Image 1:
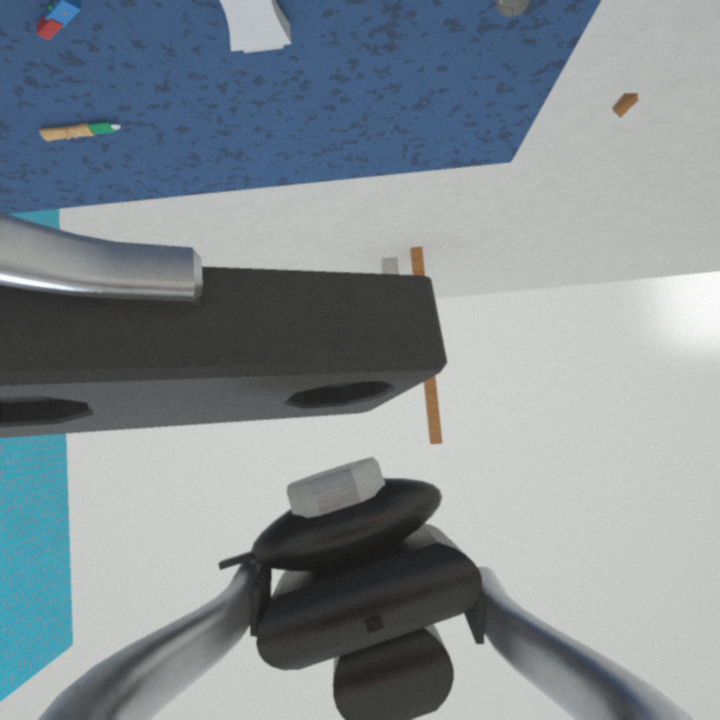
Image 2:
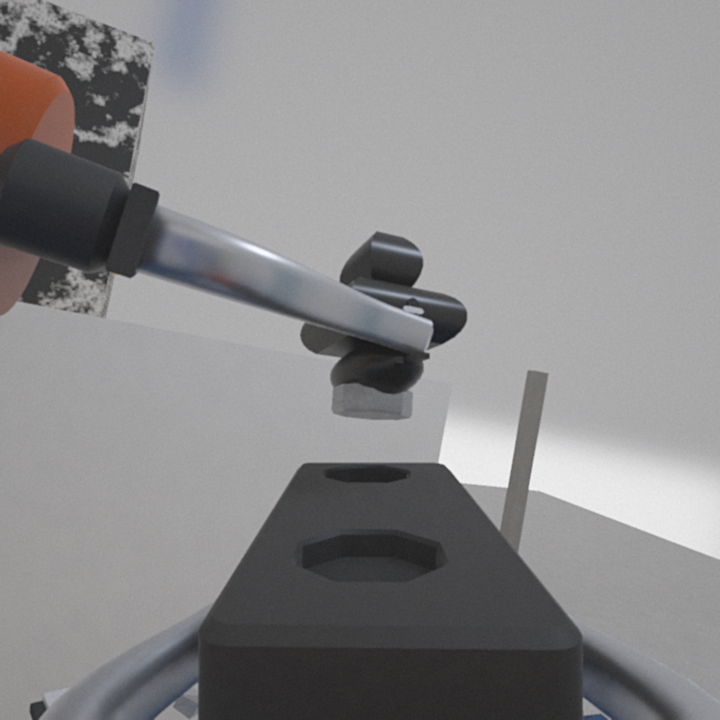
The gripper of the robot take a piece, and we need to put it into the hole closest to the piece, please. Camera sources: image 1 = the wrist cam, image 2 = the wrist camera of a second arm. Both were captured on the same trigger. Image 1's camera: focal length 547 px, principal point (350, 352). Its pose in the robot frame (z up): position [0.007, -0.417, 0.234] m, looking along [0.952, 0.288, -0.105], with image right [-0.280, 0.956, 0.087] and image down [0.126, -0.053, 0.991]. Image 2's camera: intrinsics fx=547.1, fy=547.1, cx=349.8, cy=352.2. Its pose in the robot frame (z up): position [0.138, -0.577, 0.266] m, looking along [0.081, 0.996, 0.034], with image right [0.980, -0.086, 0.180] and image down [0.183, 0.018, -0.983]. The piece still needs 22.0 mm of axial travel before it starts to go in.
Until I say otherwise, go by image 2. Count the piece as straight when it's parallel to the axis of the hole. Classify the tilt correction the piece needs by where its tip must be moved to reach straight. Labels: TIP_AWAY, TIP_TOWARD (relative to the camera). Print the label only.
TIP_AWAY
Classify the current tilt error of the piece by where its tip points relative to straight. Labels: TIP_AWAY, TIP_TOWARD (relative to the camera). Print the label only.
TIP_TOWARD
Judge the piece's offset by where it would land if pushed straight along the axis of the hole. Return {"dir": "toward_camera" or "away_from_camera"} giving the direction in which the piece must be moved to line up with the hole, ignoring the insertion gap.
{"dir": "away_from_camera"}
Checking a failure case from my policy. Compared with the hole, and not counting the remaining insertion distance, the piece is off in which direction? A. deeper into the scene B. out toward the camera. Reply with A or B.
B
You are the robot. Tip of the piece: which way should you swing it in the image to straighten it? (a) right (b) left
a
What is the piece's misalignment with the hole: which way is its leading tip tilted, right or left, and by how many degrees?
Left, 3 degrees
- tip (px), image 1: (331, 470)
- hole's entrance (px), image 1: (340, 395)
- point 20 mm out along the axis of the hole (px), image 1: (349, 461)
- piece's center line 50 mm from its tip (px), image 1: (383, 643)
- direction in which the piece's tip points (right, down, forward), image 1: [-0.30, -0.94, 0.14]
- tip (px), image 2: (371, 415)
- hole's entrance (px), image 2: (367, 473)
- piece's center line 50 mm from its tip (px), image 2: (378, 286)
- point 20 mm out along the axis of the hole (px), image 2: (366, 419)
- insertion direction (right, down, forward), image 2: [0.00, 1.00, -0.02]
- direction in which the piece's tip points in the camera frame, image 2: [-0.06, 0.97, -0.22]
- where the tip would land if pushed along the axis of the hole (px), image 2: (371, 476)
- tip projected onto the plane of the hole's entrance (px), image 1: (322, 397)
